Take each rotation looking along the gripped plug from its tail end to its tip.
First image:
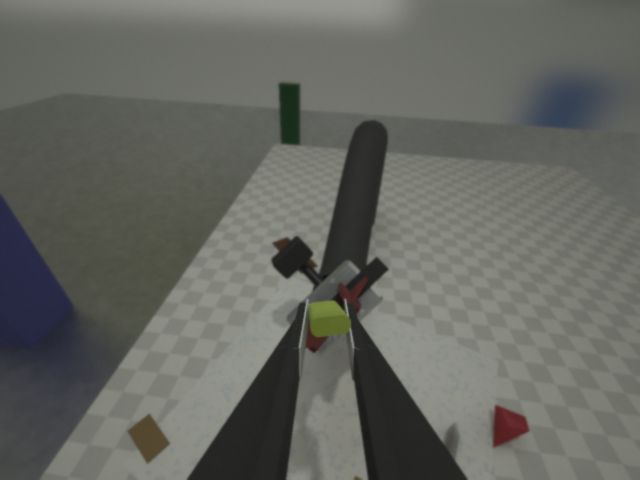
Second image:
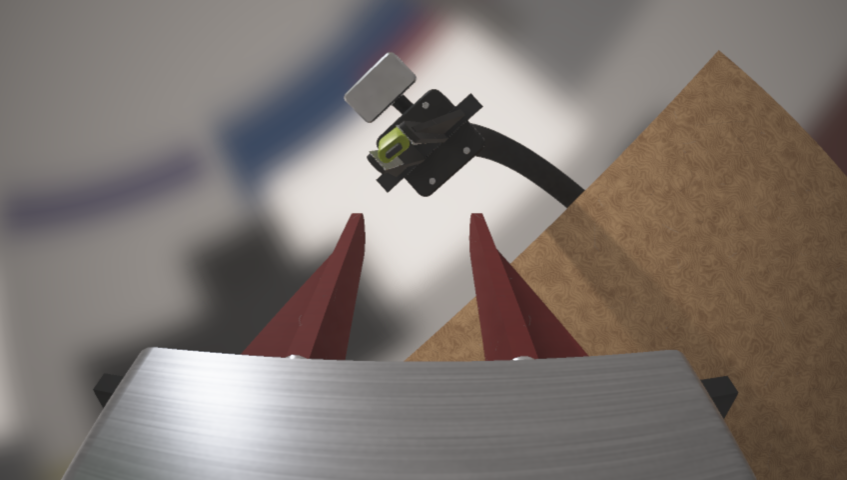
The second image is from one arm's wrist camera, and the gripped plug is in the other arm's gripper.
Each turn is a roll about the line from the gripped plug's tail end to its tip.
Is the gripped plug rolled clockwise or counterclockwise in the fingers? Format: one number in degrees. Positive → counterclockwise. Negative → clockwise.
+5.9
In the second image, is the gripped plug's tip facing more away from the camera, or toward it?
toward
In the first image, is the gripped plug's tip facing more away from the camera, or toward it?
away
